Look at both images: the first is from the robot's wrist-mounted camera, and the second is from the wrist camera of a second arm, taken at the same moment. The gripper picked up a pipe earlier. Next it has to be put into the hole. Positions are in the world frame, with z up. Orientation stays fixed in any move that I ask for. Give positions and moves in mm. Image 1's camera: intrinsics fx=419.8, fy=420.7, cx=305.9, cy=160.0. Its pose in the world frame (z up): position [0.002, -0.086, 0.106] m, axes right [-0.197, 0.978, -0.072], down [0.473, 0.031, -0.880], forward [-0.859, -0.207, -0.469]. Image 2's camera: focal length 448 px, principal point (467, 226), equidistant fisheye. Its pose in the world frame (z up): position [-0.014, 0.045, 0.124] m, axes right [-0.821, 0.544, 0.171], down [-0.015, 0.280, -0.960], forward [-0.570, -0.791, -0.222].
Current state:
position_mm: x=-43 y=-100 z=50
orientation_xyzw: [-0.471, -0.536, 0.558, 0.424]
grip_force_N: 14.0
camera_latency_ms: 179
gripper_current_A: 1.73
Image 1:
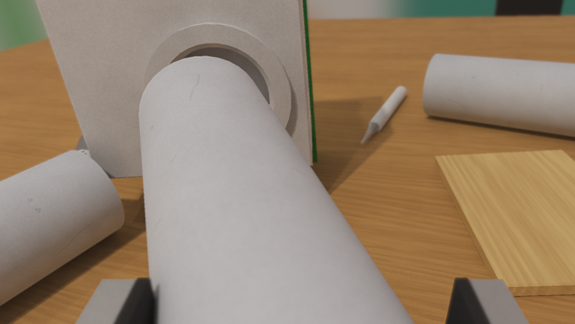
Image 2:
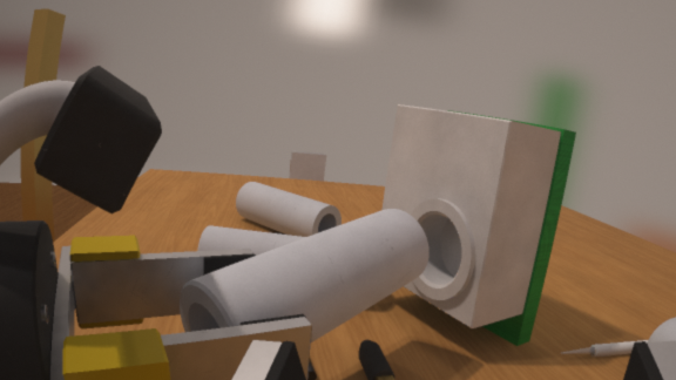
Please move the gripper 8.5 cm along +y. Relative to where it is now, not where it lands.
x=0 y=85 z=0
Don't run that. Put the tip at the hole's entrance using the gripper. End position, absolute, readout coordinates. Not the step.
x=-69 y=-107 z=45
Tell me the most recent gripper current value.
1.73 A
